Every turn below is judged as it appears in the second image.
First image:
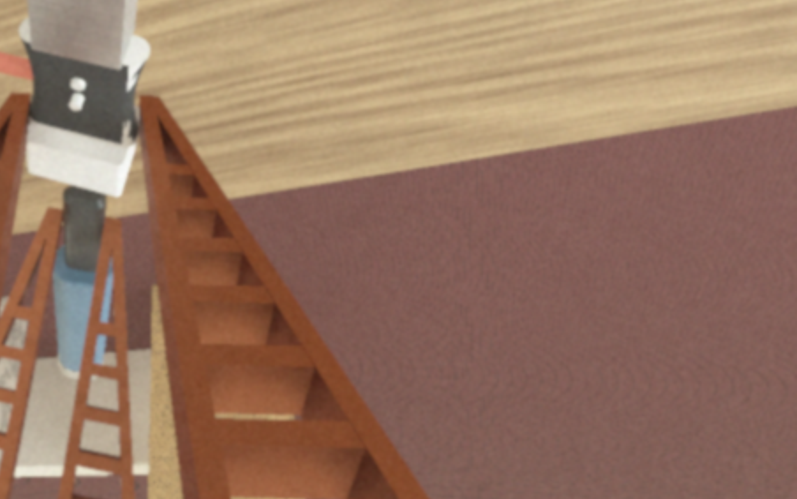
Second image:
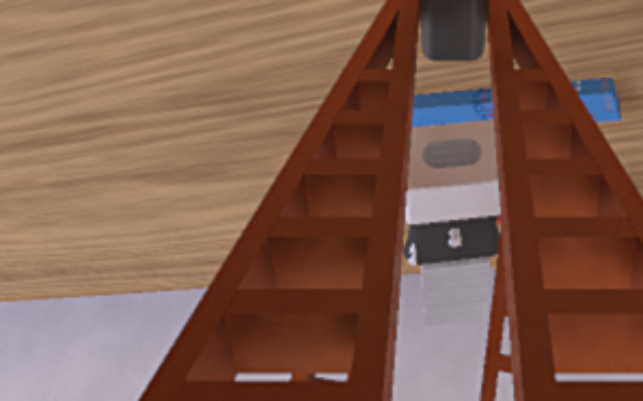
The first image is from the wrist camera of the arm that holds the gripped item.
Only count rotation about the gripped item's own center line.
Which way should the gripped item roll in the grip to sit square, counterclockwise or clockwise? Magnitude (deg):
Clockwise, 16 degrees
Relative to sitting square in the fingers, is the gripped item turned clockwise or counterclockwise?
Counterclockwise
